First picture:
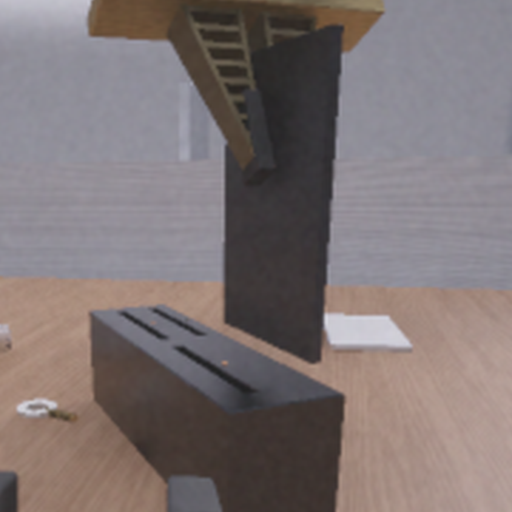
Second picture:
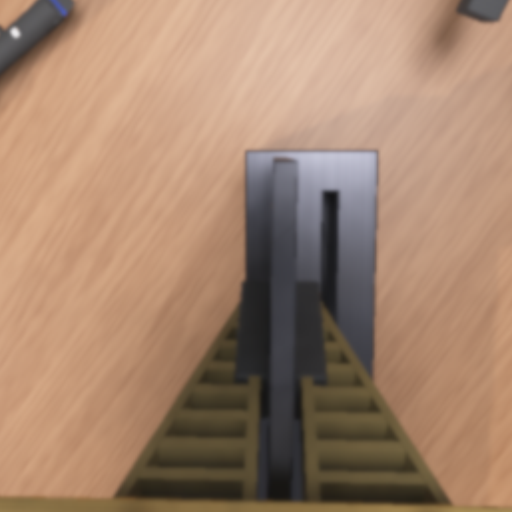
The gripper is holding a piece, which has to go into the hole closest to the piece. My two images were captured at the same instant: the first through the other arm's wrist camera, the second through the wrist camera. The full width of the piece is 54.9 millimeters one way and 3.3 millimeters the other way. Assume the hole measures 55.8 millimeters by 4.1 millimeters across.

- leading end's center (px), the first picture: (266, 340)
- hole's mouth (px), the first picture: (210, 366)
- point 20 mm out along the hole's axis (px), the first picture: (210, 304)
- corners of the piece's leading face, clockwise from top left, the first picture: (222, 322), (231, 322), (321, 363), (310, 364)
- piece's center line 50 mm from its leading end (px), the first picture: (272, 168)
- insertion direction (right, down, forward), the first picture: [0.01, 0.94, 0.33]
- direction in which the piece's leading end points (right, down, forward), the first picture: [0.01, 0.94, 0.33]
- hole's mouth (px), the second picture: (329, 292)
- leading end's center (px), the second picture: (277, 262)
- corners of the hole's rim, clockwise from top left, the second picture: (322, 191), (338, 191), (335, 389), (320, 389)
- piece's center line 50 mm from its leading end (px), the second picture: (279, 308)
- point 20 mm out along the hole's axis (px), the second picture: (336, 310)
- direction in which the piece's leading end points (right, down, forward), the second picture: [0.02, -0.12, 0.99]
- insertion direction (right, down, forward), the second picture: [0.02, -0.12, 0.99]
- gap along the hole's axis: 9 mm
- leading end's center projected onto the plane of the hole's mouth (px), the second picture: (277, 257)
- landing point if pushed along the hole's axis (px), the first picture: (265, 369)
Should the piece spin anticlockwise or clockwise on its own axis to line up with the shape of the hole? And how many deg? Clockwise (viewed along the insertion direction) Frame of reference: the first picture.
anticlockwise, 1°
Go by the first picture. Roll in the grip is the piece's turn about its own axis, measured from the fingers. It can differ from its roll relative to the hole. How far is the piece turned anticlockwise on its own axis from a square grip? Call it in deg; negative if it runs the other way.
0
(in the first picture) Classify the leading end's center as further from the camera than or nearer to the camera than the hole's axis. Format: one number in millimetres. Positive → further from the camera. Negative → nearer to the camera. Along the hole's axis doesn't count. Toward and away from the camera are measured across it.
-2
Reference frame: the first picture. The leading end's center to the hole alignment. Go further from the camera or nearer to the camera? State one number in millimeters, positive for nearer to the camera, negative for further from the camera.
-2
